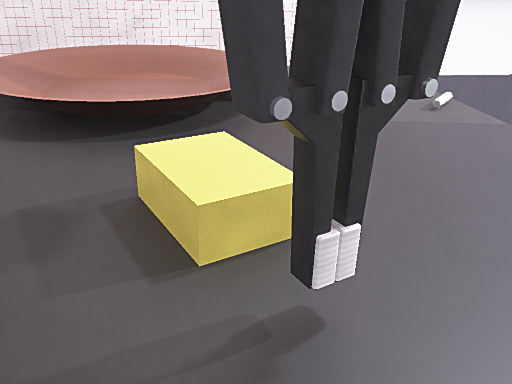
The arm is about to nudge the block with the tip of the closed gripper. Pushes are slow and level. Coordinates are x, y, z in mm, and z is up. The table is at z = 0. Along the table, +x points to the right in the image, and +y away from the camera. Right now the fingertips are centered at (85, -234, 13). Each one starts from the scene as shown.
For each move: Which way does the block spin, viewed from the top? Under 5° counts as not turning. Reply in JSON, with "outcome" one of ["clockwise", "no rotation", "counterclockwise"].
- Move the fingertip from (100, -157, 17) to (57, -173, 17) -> {"outcome": "no rotation"}
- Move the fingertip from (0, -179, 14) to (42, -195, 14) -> {"outcome": "counterclockwise"}
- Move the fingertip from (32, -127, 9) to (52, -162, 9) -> {"outcome": "clockwise"}
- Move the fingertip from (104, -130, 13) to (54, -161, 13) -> {"outcome": "counterclockwise"}
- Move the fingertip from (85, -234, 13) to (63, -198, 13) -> {"outcome": "no rotation"}
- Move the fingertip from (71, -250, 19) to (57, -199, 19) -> {"outcome": "no rotation"}
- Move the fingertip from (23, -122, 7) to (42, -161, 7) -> {"outcome": "no rotation"}
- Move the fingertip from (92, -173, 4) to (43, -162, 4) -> {"outcome": "counterclockwise"}
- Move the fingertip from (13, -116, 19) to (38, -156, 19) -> {"outcome": "no rotation"}
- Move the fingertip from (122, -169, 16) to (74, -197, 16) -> {"outcome": "clockwise"}
